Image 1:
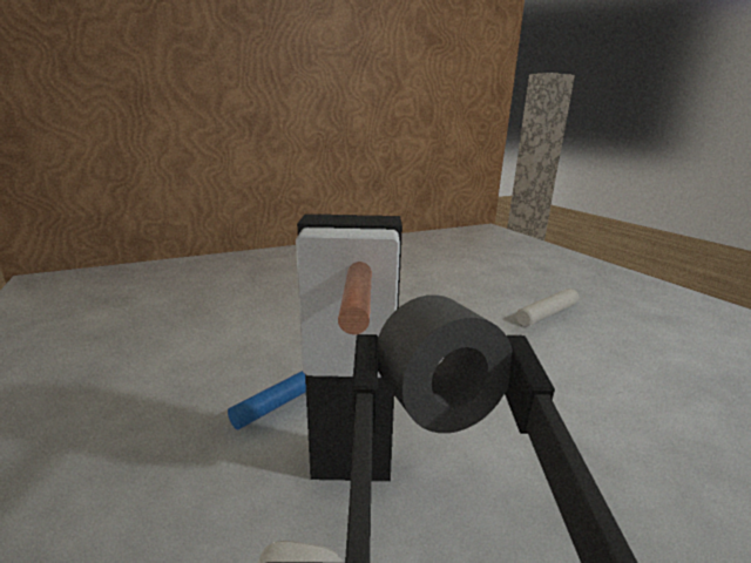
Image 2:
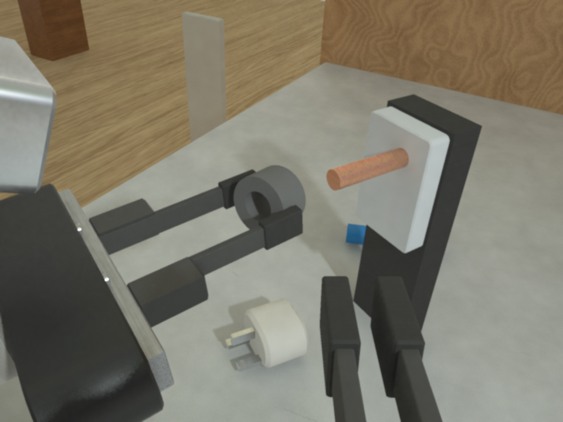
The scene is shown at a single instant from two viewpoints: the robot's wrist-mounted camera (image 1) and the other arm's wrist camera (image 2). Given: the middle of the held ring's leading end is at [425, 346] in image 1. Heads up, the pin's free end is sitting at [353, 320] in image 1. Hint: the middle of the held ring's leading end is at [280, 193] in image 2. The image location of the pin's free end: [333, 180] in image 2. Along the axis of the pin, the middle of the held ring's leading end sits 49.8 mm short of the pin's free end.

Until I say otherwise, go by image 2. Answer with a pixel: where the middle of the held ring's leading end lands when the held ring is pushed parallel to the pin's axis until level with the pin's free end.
[363, 167]

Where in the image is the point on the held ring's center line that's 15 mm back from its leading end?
[260, 205]

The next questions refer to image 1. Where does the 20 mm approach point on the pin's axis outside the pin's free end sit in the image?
[350, 347]

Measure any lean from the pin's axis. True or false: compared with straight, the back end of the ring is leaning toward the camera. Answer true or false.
true

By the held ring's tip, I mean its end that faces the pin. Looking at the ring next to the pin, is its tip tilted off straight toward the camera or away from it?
Its tip is tilted off away from the camera.

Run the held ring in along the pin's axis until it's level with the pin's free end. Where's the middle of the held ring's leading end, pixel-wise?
[411, 276]

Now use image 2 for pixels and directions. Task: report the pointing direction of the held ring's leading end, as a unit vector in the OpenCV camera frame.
[0.58, -0.35, 0.73]

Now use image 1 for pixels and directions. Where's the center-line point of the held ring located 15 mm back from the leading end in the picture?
[455, 373]

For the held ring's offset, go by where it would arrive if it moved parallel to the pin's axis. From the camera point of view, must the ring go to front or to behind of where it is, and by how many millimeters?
To behind, 18.2 mm

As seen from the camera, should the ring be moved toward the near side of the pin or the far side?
far

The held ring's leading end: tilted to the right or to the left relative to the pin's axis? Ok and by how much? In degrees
Left, 20°

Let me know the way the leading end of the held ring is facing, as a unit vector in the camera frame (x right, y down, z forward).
[-0.34, -0.26, 0.91]

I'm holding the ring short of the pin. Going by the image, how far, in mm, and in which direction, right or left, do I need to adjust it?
22.0 mm, left

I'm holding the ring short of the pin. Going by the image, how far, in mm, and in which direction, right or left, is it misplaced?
22.0 mm, right
